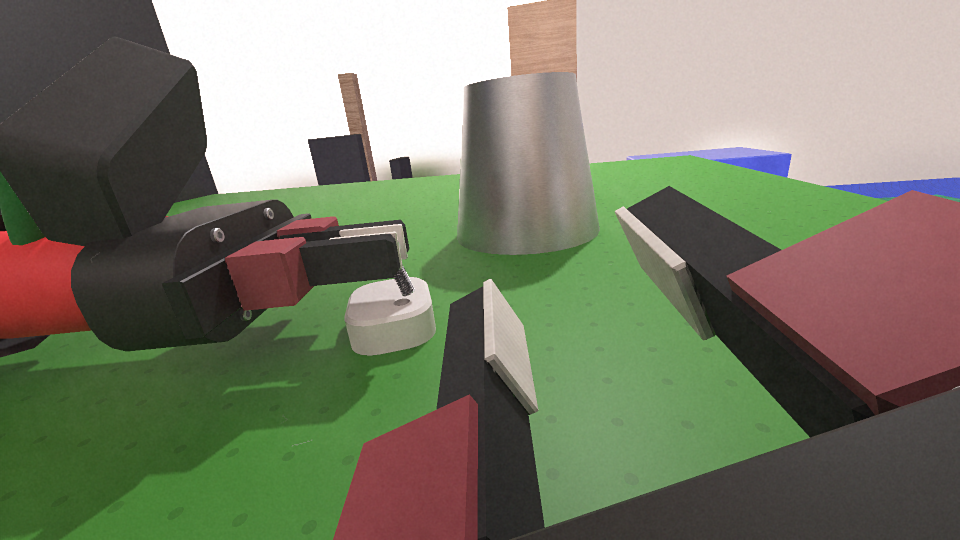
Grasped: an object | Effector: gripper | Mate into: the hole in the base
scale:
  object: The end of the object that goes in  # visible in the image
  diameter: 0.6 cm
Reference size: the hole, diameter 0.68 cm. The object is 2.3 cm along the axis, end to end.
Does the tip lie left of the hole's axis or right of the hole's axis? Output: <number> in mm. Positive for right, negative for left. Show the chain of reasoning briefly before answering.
Tip at [408, 292], hole at [401, 302]
Gap along the axis ≈ 3.4 mm
Pushed straight in, it lands at [410, 300]
Its miss has a component of 8.7 px right
Scale that way ≈ 2.46 px/mm
Offset = 8.7 / 2.46 = 3.5 mm
Answer: 3.5
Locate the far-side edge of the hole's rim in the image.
[401, 298]
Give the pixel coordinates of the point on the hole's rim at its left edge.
[393, 303]
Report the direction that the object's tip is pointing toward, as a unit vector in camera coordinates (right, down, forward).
[0.35, 0.86, 0.38]
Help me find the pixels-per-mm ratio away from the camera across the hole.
1.0
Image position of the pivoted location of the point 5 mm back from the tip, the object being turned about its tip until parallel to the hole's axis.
[406, 281]
